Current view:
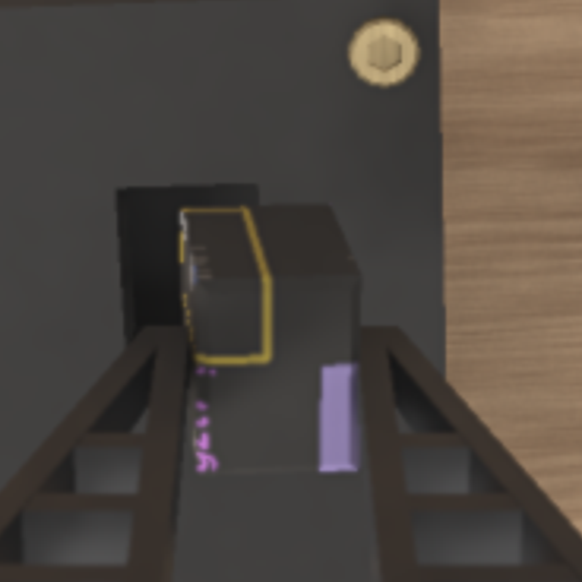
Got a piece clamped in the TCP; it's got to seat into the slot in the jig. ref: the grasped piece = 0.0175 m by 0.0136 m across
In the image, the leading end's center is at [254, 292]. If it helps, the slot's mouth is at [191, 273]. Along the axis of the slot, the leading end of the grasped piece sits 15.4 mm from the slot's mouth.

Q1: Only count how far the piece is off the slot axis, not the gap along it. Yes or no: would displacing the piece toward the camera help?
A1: No
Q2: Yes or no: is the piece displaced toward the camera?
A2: Yes
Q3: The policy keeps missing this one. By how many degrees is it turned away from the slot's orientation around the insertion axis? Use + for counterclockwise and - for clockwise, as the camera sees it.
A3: -2°
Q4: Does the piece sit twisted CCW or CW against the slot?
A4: It sits twisted 2° CW.
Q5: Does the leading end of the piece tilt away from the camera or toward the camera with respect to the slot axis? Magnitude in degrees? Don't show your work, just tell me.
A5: Toward, 2°
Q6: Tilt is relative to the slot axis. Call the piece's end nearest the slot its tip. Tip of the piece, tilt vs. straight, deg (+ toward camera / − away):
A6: 2°
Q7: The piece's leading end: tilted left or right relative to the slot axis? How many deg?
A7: Left, 7°
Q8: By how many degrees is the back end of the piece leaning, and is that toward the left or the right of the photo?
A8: 7°, toward the right.
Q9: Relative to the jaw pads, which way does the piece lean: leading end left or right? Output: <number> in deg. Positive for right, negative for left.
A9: -6
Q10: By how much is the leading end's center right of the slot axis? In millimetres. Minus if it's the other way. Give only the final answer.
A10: 6
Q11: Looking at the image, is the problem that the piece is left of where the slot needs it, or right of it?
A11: It's right of it.
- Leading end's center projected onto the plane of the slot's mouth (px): [258, 248]
